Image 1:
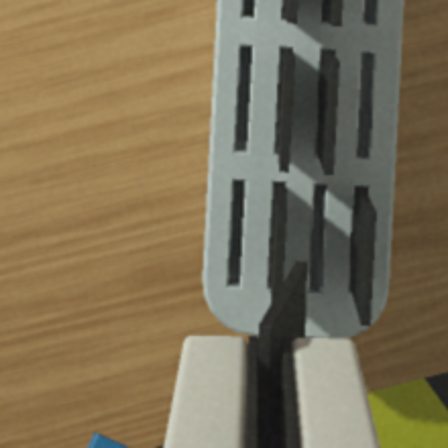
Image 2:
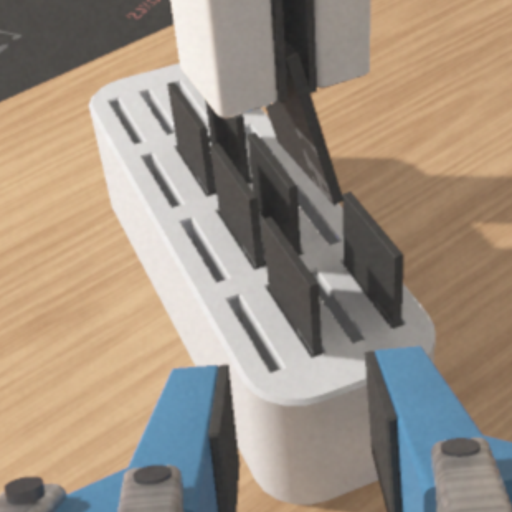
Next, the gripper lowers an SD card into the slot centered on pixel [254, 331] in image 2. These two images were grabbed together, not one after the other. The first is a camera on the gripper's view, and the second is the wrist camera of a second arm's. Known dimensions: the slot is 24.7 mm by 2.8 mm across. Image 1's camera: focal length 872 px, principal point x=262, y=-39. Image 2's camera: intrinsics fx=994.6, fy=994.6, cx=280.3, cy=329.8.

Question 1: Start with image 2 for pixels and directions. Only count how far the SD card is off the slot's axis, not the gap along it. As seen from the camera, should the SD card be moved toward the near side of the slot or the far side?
near
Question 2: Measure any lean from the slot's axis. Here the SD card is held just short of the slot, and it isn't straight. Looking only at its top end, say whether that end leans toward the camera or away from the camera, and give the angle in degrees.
Toward the camera, 4°
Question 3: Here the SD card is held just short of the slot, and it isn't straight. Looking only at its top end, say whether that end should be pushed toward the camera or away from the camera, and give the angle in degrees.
Away from the camera, 4°
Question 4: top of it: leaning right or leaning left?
left
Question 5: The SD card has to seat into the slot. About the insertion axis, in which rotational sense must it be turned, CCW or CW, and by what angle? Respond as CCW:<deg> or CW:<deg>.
CW:2
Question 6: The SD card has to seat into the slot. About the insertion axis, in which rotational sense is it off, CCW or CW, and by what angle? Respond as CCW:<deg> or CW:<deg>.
CCW:2
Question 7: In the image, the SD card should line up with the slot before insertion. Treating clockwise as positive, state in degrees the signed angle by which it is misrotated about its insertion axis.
-2°
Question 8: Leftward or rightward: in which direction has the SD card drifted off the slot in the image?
Rightward
